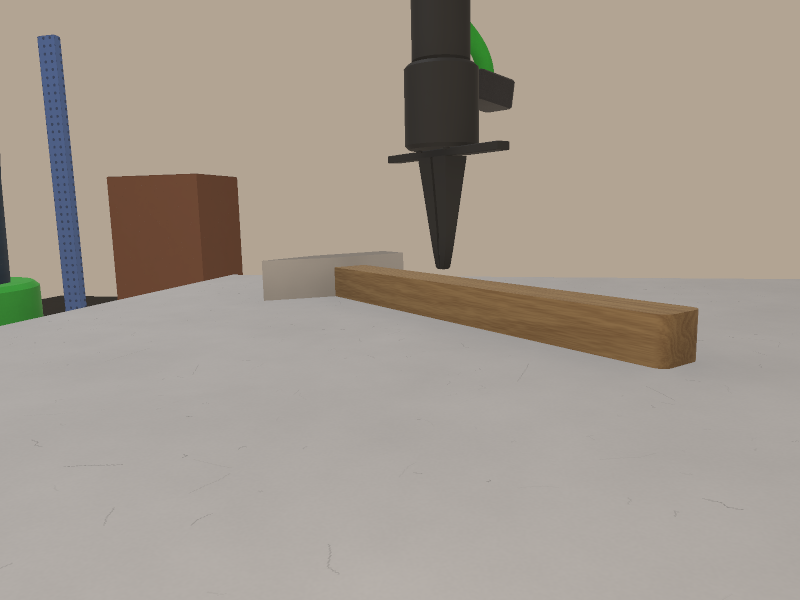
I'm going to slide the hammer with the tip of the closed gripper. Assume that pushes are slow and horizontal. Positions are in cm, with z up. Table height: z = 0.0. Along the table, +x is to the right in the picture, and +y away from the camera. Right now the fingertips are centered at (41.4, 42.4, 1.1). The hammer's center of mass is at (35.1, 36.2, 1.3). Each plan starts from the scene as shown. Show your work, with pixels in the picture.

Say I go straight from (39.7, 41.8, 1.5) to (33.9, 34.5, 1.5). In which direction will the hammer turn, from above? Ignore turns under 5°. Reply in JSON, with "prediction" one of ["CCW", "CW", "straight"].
Center of mass: (357, 276)
Path: (421, 264) to (338, 276)
Looking along the push, its line passes 0.2 cm left of the center of mass.
That leaves almost no lever to turn it.
Answer: {"prediction": "straight"}

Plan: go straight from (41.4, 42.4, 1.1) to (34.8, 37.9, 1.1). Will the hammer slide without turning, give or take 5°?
Center of mass: (357, 276)
Path: (442, 268) to (355, 276)
Looking along the push, its line passes 1.5 cm right of the center of mass.
Pushing on the right turns it counterclockwise.
Answer: No

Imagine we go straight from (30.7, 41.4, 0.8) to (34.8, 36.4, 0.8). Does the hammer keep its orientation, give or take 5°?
Center of mass: (357, 276)
Path: (305, 276) to (353, 283)
Looking along the push, its line passes 0.2 cm right of the center of mass.
That leaves almost no lever to turn it.
Answer: Yes.

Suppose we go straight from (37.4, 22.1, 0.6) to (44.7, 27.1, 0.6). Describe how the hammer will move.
Center of mass: (357, 276)
Path: (386, 325) to (521, 305)
Looking along the push, its line passes 13.0 cm right of the center of mass.
Pushing on the right turns it counterclockwise.
Answer: It slides, and turns counterclockwise by about 20° (seen from above).

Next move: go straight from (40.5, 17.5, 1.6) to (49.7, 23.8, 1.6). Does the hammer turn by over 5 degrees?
Center of mass: (357, 276)
Path: (464, 319) to (638, 292)
Looking along the push, its line passes 18.5 cm right of the center of mass.
Pushing on the right turns it counterclockwise.
Answer: Yes.

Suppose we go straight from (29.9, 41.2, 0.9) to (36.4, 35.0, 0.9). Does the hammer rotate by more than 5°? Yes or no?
Center of mass: (357, 276)
Path: (294, 275) to (374, 283)
The line of the push goes through the center of mass.
That leaves almost no lever to turn it.
Answer: No

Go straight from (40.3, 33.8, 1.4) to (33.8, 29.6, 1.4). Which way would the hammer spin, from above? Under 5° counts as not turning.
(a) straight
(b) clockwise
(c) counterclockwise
Center of mass: (357, 276)
Path: (435, 277) to (327, 288)
Looking along the push, its line passes 4.9 cm left of the center of mass.
Pushing on the left turns it clockwise.
Answer: b

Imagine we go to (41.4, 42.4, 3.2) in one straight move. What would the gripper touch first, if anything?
Path of the gripper's tip: (442, 268) to (442, 242)
Height above the table: 1.1 cm to 3.2 cm
Nothing is in the way.
Answer: Nothing
